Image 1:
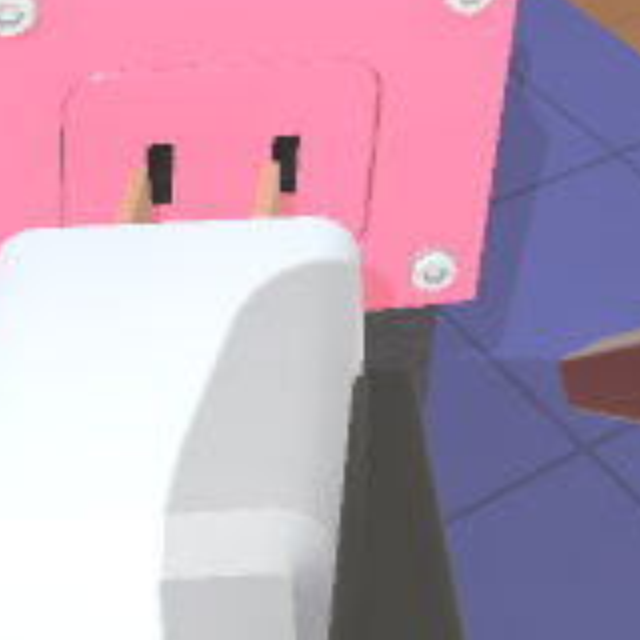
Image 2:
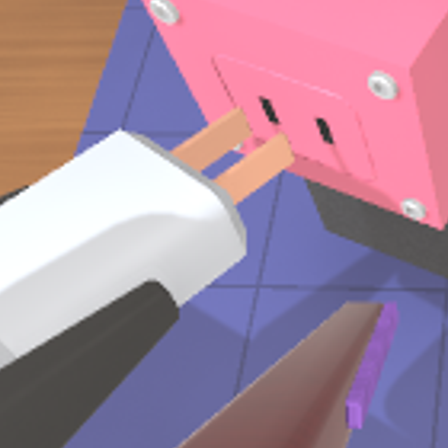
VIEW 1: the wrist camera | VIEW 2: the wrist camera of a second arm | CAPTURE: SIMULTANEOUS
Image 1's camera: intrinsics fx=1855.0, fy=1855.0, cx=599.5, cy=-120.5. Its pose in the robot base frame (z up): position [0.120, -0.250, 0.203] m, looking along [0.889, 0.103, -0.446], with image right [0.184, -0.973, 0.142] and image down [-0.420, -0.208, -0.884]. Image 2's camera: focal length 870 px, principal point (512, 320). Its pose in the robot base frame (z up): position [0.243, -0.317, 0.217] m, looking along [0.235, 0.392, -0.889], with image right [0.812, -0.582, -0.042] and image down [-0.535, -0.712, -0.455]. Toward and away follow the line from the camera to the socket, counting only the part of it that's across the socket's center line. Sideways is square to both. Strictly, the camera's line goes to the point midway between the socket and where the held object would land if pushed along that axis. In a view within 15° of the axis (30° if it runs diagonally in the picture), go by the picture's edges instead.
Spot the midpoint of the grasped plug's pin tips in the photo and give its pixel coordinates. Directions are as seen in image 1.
(208, 190)

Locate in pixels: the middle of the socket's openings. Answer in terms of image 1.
(222, 170)

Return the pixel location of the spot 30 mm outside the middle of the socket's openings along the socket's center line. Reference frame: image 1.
(271, 371)

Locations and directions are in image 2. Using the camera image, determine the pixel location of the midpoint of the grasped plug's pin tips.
(267, 132)

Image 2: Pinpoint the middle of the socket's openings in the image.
(296, 120)

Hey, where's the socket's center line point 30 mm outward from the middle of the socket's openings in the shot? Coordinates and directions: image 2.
(209, 241)

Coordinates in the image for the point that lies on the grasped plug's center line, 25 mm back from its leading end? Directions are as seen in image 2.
(159, 208)

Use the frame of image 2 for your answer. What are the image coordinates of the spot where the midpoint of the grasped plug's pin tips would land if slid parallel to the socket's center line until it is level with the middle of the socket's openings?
(283, 110)

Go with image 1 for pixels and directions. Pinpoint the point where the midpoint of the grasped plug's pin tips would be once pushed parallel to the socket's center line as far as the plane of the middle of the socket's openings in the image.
(200, 155)

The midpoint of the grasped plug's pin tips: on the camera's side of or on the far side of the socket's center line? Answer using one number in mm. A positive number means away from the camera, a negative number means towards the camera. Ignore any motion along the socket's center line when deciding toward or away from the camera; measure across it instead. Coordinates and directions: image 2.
-0.3

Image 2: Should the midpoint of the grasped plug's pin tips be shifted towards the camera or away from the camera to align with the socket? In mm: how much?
0.3 mm away

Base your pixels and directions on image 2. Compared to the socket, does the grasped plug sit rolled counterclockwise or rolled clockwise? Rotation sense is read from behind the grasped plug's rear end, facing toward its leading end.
Counterclockwise

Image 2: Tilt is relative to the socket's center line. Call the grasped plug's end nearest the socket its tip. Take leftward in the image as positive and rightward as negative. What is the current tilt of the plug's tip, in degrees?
-16°

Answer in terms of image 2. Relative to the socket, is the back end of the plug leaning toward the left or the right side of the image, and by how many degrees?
Toward the left side, 16 degrees

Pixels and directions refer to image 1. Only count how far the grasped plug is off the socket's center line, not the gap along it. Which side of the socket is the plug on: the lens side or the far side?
the lens side

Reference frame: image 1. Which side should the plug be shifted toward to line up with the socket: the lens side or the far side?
the far side
